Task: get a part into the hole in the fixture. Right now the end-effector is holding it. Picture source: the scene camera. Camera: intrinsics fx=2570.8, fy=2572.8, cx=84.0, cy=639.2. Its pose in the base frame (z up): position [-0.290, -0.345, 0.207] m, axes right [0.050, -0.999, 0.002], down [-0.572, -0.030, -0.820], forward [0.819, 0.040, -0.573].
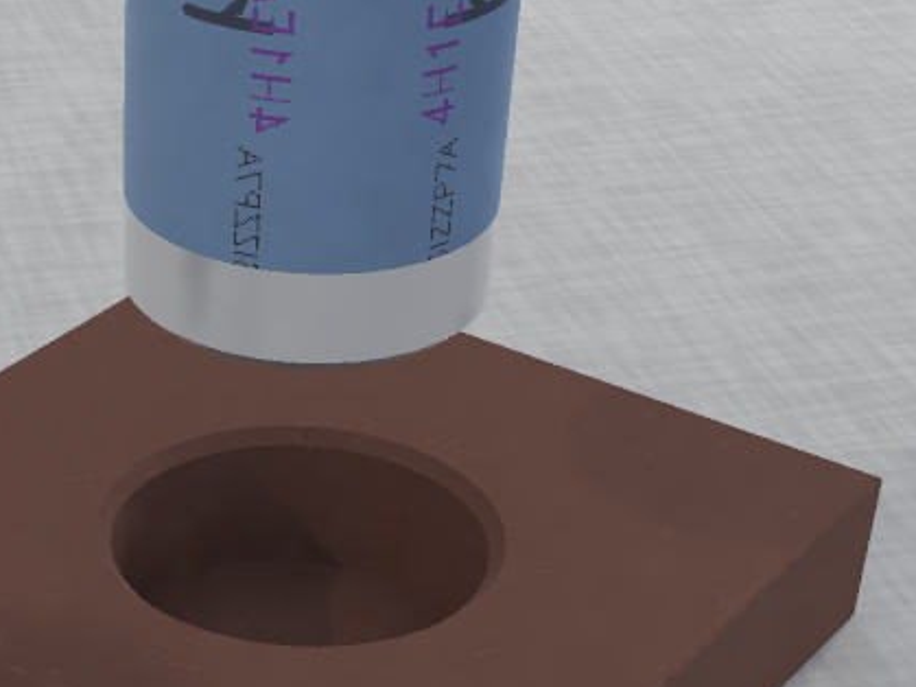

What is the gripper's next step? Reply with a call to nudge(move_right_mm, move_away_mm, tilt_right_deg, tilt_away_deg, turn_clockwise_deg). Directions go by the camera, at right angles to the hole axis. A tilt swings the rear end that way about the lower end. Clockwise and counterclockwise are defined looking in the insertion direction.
nudge(1.1, -0.7, 0, 0, 0)
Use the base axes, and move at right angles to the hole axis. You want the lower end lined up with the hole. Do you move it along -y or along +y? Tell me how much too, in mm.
1.1 mm -y
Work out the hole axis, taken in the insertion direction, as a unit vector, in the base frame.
[0.00, 0.00, -1.00]
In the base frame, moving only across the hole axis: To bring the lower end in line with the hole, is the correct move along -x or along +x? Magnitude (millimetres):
0.8 mm -x
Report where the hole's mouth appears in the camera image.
(300, 529)
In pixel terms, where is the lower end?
(305, 289)
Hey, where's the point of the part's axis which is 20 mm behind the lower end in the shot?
(313, 140)
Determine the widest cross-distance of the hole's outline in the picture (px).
379
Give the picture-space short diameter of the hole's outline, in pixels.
203
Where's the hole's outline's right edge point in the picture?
(490, 539)
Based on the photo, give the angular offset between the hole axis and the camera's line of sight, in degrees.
57.6
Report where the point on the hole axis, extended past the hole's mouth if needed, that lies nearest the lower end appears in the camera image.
(314, 292)
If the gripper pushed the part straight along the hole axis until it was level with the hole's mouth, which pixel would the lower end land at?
(291, 525)
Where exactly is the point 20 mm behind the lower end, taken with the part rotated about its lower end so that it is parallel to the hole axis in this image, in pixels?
(313, 140)
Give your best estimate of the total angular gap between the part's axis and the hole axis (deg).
0.1
